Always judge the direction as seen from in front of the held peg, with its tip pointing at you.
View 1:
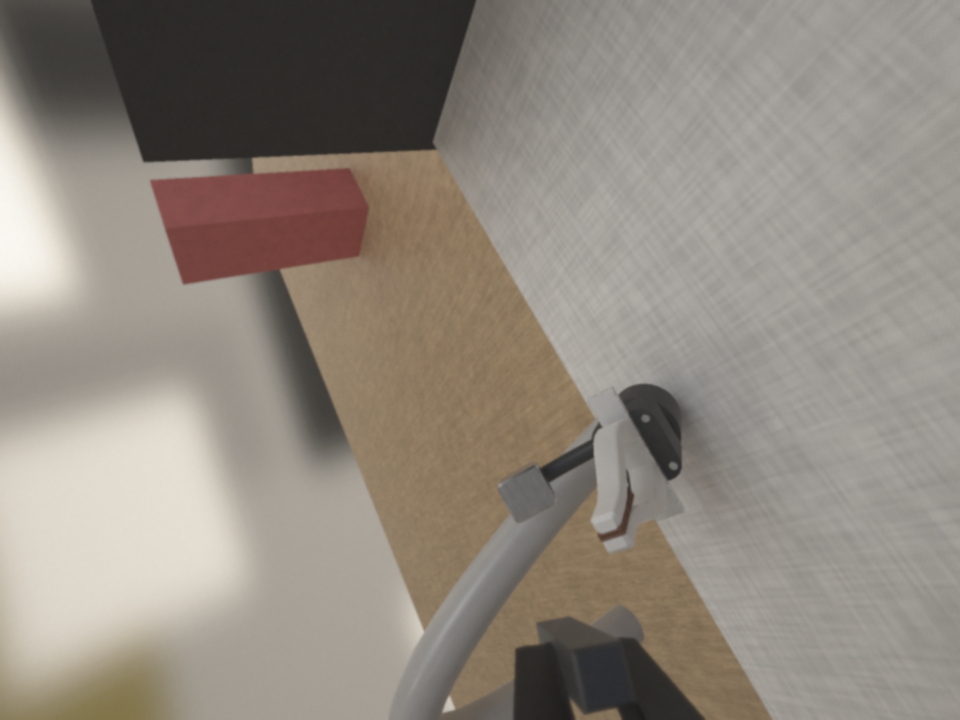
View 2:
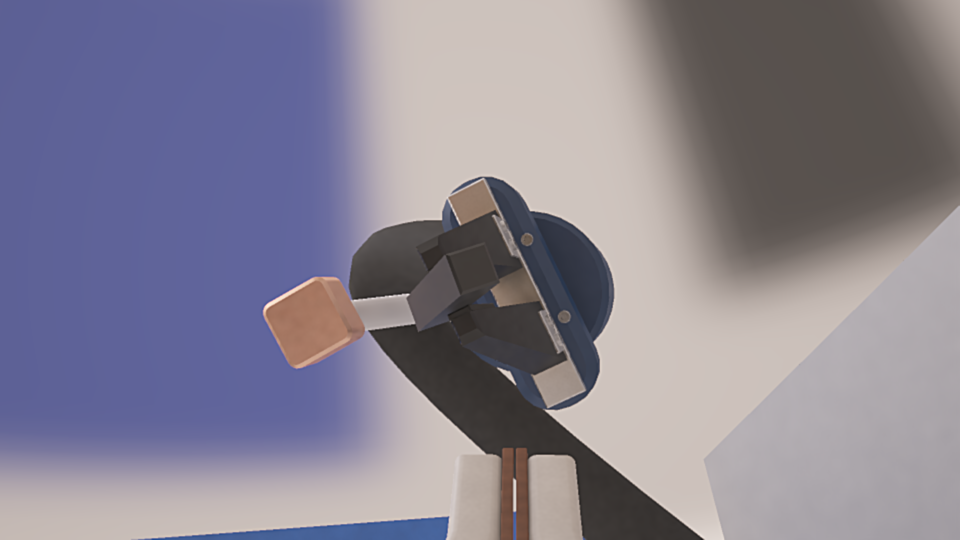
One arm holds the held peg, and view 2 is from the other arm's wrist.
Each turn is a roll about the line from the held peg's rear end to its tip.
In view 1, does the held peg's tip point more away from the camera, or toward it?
Away

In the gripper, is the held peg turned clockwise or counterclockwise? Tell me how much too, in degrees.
4.9° clockwise
